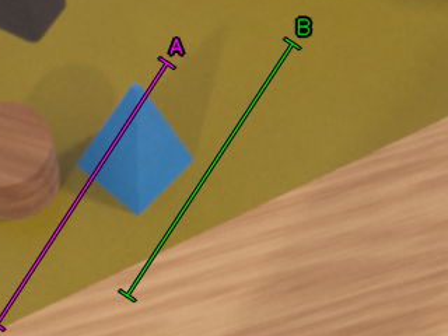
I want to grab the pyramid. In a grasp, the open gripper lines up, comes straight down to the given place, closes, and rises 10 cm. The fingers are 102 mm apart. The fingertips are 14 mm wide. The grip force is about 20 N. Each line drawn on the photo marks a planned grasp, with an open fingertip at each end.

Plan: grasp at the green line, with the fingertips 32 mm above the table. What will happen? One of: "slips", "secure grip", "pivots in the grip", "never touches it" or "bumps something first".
never touches it
